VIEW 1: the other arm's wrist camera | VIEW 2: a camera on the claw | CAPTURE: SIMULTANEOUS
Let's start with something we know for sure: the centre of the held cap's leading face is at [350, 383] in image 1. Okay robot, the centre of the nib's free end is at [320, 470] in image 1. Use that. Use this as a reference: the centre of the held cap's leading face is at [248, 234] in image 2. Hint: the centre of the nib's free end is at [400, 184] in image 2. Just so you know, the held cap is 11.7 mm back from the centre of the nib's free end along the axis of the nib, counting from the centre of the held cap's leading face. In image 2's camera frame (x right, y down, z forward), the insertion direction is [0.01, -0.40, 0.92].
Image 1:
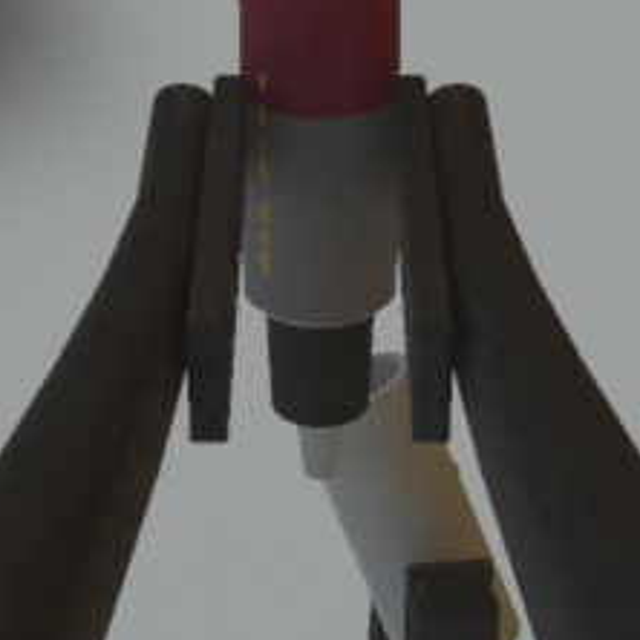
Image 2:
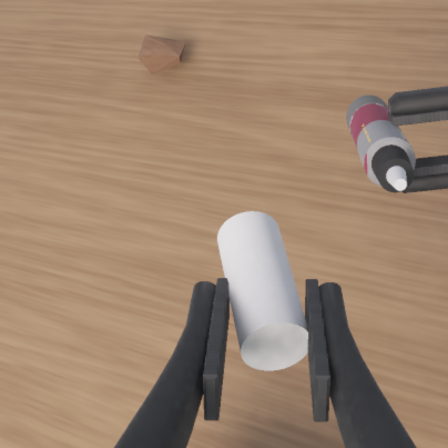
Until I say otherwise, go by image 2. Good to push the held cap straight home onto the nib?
Not yet. Swing the held cap's tail end 6.2 degrees left and 22.4 degrees to the near side, pivoting on its leading end. Move the held cap 33.0 mm right. Then push it straight on.

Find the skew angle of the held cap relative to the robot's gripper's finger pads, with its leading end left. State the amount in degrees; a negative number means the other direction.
+10.7

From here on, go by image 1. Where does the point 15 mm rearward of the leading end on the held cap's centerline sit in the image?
[405, 514]

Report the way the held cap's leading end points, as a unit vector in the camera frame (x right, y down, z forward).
[-0.37, -0.90, -0.23]

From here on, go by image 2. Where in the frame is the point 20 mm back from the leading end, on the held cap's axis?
[265, 305]

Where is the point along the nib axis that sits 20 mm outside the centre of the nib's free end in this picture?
[415, 216]

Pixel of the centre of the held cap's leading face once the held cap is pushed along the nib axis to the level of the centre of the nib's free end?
[249, 215]

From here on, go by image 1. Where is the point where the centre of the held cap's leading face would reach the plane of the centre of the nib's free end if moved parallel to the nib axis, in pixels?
[351, 278]
